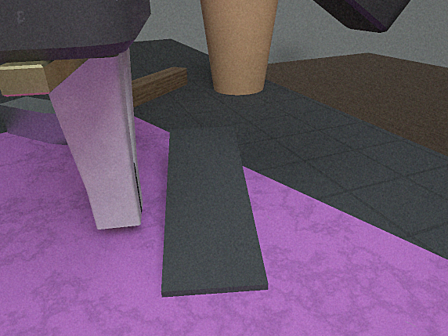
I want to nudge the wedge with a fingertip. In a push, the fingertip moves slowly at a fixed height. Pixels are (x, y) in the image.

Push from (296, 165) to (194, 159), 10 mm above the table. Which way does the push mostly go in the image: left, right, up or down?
left

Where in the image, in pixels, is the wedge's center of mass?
(205, 182)

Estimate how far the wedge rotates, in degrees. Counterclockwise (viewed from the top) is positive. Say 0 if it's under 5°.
32
